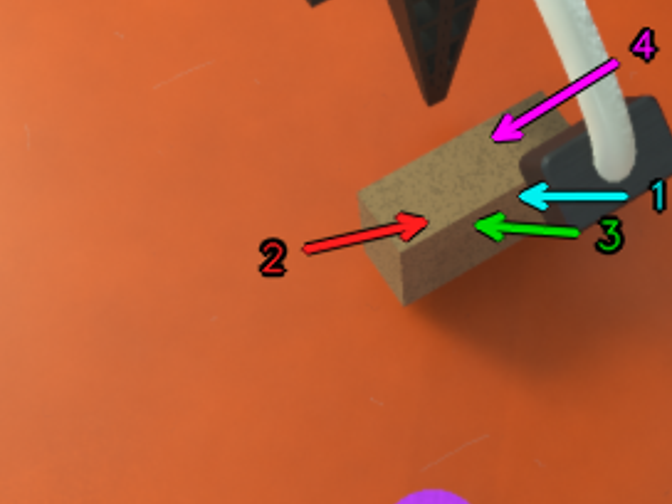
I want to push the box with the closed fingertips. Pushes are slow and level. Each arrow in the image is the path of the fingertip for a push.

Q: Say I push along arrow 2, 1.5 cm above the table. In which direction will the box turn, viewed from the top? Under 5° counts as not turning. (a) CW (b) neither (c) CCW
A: b
